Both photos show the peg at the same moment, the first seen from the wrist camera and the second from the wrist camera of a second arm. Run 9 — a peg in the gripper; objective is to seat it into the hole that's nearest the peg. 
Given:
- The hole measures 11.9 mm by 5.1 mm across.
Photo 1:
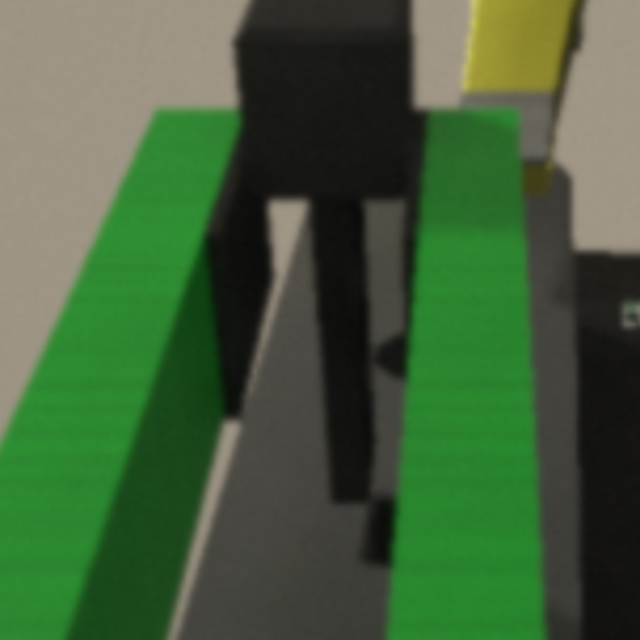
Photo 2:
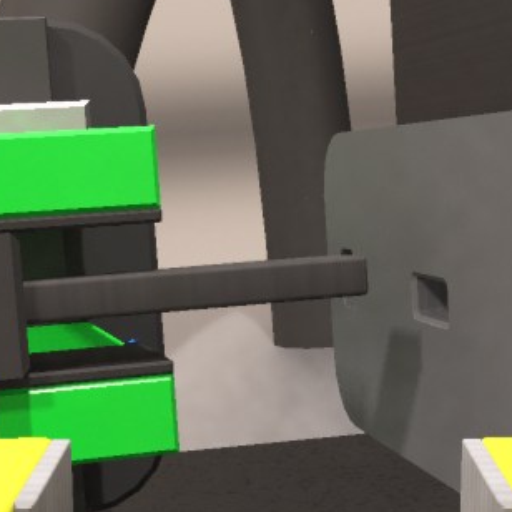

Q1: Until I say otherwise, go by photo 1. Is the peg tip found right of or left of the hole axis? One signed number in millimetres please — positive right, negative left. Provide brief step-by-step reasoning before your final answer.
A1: Tip at (353, 472), hole at (389, 527)
Gap along the axis ≈ 9.5 mm
Pushed straight in, it lands at (356, 531)
Its miss has a component of 33.6 px left
Scale that way ≈ 8.09 px/mm
Offset = 33.6 / 8.09 = 4.2 mm
So: -4.2
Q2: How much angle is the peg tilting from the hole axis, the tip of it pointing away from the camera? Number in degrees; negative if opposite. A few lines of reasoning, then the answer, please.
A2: Tip at (353, 472)
50 mm back along its center line: (331, 93)
If it were straight, that would be at (335, 97)
The difference has a component of 4.1 px away from the camera
At about 4.31 px/mm, that's 4.1 / 4.31 = 1.0 mm
Its rear end leans asin(1.0 / 50) = 1° that way, so its tip points toward the camera
So: -1
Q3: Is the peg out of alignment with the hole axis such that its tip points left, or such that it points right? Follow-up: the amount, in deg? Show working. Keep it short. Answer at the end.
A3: Tip at (353, 472)
50 mm back along its center line: (331, 93)
If it were straight, that would be at (335, 97)
The difference has a component of 4.3 px left
At about 9.75 px/mm, that's 4.3 / 9.75 = 0.4 mm
Its rear end leans asin(0.4 / 50) = 0° that way
So: 0°
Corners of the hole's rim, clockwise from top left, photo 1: (374, 493), (414, 495), (405, 563), (363, 561)
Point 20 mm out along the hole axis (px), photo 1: (385, 399)
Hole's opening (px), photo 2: (429, 299)
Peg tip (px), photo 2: (353, 274)
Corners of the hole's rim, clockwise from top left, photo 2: (412, 276), (445, 283), (447, 324), (414, 314)
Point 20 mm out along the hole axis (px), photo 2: (276, 314)
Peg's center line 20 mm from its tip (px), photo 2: (198, 286)
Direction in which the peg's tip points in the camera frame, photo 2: [0.97, -0.09, 0.22]
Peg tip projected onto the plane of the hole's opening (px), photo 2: (424, 267)
